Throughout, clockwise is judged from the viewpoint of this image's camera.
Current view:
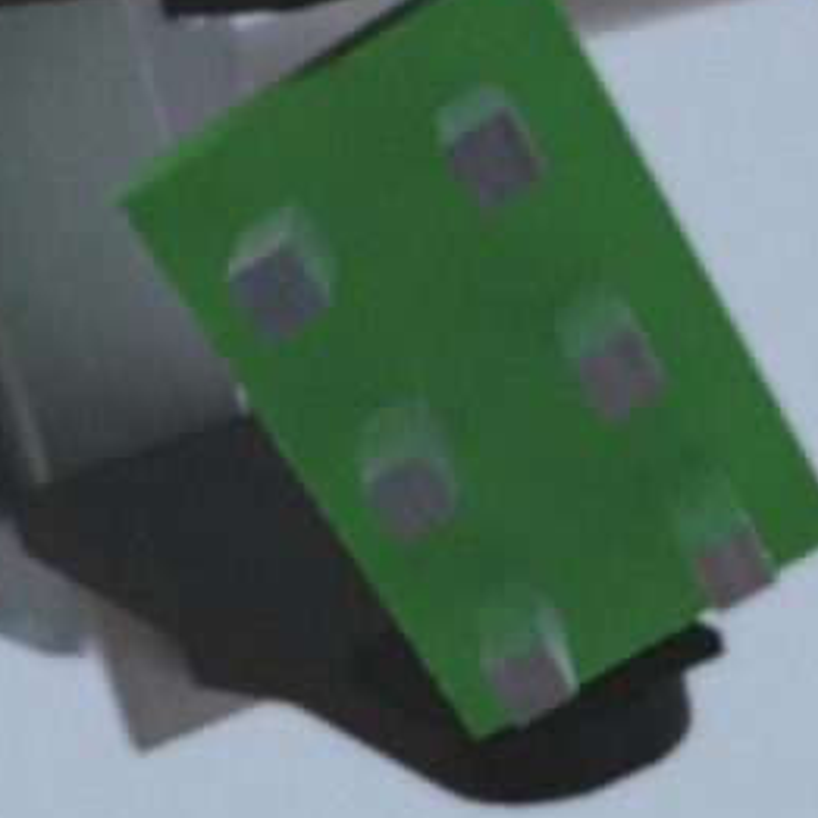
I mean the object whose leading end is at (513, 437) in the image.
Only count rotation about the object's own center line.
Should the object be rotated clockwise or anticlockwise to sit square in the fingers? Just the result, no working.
clockwise

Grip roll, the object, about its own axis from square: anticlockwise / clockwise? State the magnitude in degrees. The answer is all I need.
anticlockwise, 17.8°
